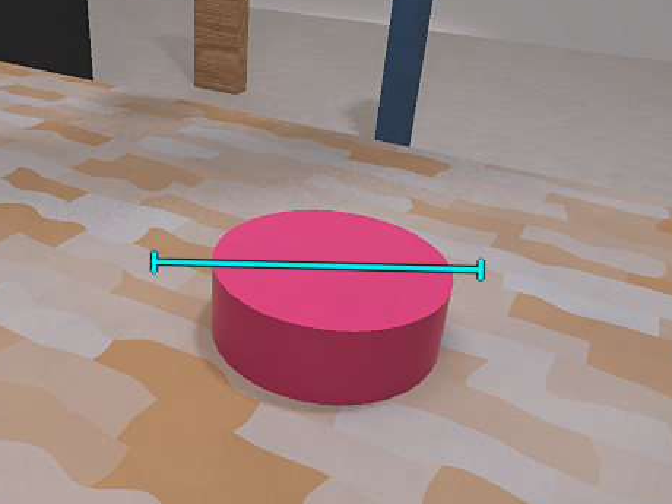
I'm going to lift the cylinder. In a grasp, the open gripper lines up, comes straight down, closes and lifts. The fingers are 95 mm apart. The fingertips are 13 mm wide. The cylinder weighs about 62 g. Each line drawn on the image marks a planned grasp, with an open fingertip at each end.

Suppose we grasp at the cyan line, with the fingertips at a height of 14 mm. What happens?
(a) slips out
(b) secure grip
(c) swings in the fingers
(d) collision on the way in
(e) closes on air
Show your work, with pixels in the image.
Open fingertips: [154, 261] and [480, 269]
Way in: clear.
The fingers overlap it by 8 mm from their tips.
Width at the pads: 62 mm
Once gripped, the pads press on it about 10° from head-on.
Weight: about 62 g
Center of mass: [327, 294], 11 mm horizontally from the middle of where it's gripped
The pads can hold that.
Answer: b
